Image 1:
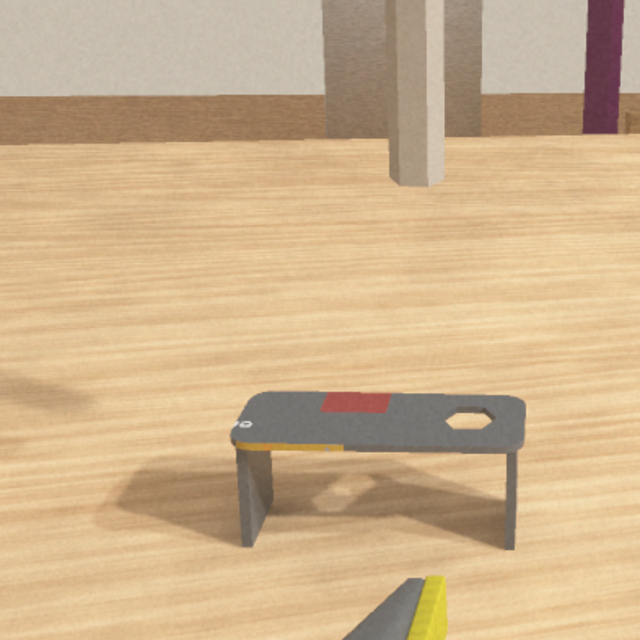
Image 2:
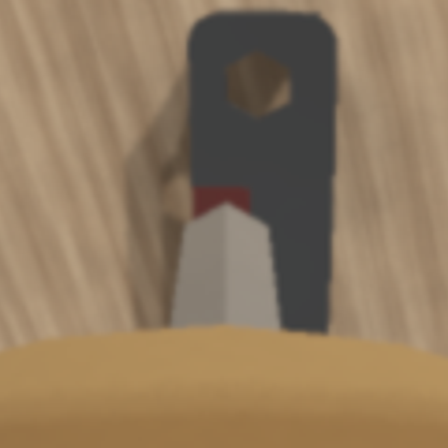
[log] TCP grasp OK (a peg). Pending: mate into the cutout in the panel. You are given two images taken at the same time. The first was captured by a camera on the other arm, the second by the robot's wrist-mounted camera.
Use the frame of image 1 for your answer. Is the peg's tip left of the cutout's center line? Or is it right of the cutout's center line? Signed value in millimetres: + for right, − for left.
-15
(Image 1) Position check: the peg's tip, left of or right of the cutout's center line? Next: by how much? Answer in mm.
Left, 15 mm
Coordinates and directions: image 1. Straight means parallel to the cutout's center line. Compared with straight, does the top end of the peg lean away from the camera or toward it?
toward
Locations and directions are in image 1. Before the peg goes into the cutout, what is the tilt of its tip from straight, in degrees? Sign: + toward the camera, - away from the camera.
-5°
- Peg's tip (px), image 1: (417, 178)
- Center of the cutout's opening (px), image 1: (468, 417)
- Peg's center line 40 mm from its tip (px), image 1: (414, 32)
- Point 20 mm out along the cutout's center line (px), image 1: (469, 354)
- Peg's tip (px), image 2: (226, 248)
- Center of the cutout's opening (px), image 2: (257, 85)
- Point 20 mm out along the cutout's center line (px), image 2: (251, 100)
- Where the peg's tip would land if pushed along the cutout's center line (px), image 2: (255, 147)
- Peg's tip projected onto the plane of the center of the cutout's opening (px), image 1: (418, 415)
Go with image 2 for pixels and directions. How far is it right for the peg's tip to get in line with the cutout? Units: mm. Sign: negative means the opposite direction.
0
